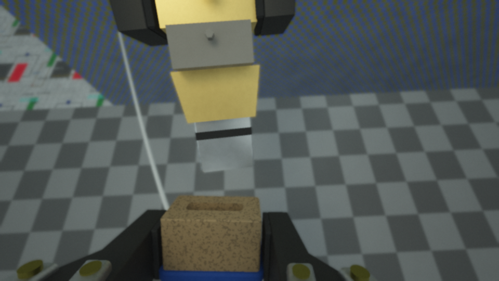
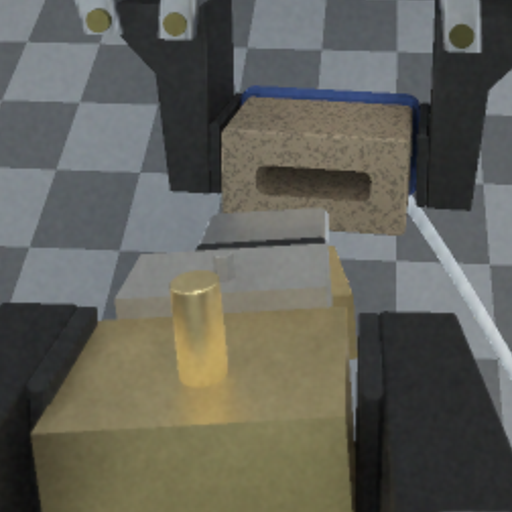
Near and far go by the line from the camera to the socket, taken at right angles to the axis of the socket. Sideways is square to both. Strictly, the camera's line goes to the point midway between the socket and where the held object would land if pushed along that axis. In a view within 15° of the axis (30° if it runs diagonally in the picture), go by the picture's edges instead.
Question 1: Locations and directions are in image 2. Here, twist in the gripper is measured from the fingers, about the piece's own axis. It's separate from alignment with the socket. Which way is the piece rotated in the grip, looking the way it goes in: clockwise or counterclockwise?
counterclockwise
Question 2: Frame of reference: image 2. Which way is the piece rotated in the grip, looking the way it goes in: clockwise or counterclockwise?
counterclockwise
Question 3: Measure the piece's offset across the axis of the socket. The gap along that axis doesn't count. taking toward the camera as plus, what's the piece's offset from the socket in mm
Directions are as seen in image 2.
-2.1 mm
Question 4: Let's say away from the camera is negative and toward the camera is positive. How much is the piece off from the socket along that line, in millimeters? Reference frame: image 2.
-2.1 mm
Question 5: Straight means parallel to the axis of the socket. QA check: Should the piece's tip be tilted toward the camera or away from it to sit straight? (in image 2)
The tip should be tilted 6° toward the camera.
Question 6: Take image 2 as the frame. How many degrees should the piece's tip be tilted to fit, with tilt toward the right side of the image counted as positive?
5°
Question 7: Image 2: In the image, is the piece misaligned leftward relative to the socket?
Yes
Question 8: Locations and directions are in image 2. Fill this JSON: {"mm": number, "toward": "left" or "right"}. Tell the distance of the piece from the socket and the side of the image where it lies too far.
{"mm": 4.6, "toward": "left"}
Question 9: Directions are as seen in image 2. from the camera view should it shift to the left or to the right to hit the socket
to the right
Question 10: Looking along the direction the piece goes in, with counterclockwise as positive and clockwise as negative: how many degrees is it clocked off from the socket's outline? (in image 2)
5°
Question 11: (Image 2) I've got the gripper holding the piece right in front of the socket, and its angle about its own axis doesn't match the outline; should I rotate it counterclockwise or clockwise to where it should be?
Rotate it 5° clockwise.
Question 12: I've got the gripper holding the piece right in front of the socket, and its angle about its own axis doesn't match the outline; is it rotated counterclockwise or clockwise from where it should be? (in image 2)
It's rotated 5° counterclockwise from where it should be.
